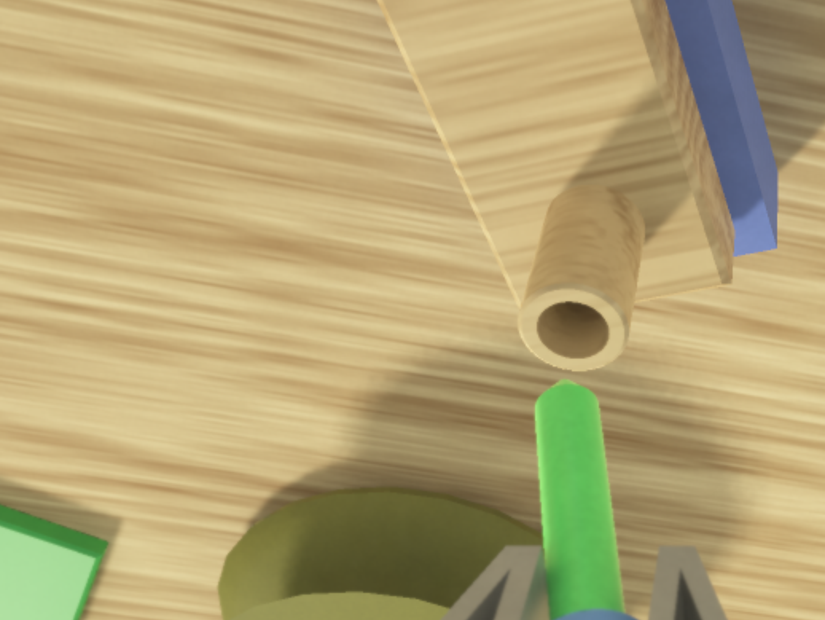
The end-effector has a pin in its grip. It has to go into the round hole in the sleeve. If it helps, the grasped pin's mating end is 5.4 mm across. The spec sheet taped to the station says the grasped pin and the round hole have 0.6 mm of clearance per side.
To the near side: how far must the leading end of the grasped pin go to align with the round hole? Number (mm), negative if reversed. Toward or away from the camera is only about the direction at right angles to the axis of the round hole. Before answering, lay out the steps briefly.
Leading end at (564, 383), round hole at (573, 330)
Gap along the axis ≈ 6.3 mm
Pushed straight in, it lands at (574, 339)
Its miss has a component of 8.4 px to the far side
Scale that way ≈ 8.48 px/mm
Offset = 8.4 / 8.48 = 1.0 mm
Answer: 1.0

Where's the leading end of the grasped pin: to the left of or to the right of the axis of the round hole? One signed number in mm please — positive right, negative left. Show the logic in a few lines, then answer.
Leading end at (564, 383), round hole at (573, 330)
Gap along the axis ≈ 6.3 mm
Pushed straight in, it lands at (574, 339)
Its miss has a component of 2.8 px right
Scale that way ≈ 11.11 px/mm
Offset = 2.8 / 11.11 = 0.3 mm
Answer: 0.3
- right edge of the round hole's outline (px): (608, 338)
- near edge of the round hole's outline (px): (579, 302)
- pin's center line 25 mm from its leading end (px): (586, 604)
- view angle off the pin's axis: 40 deg
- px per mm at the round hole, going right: 11.1
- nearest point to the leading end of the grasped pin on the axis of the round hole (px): (563, 374)
